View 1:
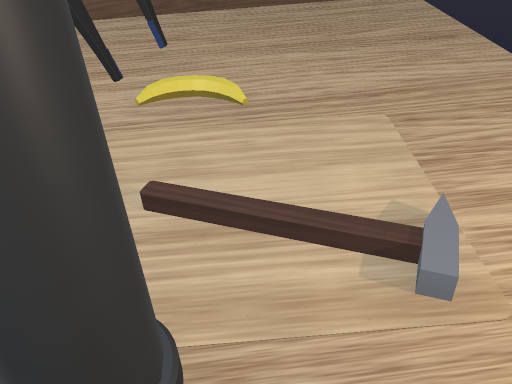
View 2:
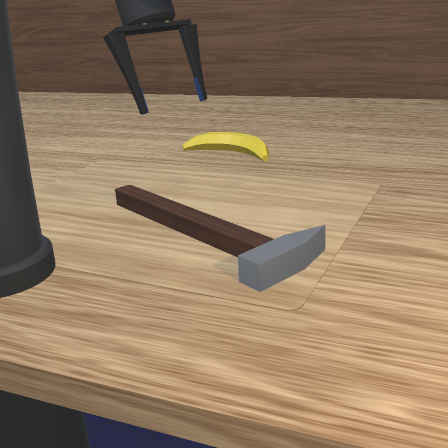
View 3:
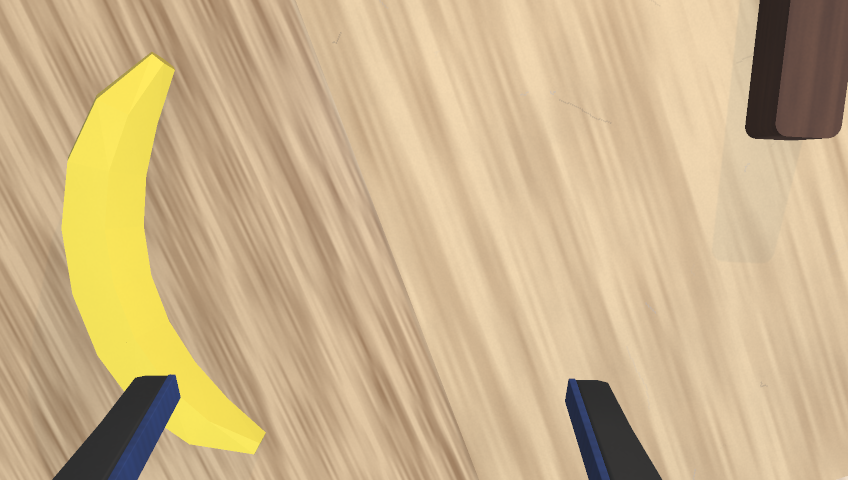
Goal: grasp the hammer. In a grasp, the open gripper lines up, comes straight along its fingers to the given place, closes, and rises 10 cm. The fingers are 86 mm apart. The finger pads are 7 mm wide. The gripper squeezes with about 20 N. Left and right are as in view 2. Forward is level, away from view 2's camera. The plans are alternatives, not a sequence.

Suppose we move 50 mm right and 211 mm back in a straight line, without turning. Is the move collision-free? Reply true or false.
true

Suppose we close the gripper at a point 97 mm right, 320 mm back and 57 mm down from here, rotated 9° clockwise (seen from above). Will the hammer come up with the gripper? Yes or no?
No

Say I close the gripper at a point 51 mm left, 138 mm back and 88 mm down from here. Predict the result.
A finger hits the table on the way in.

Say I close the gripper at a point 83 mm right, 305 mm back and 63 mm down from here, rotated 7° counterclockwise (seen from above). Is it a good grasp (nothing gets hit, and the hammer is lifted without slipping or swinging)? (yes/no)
yes

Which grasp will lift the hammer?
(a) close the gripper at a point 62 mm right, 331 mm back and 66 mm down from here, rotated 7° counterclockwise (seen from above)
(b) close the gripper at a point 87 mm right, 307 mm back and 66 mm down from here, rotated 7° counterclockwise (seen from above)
(b)

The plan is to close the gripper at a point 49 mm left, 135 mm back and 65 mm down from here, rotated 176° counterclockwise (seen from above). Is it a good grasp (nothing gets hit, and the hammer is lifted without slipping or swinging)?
No

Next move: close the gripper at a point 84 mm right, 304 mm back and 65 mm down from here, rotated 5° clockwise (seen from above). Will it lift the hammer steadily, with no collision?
Yes.

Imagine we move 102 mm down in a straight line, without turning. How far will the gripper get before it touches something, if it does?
About 73 mm
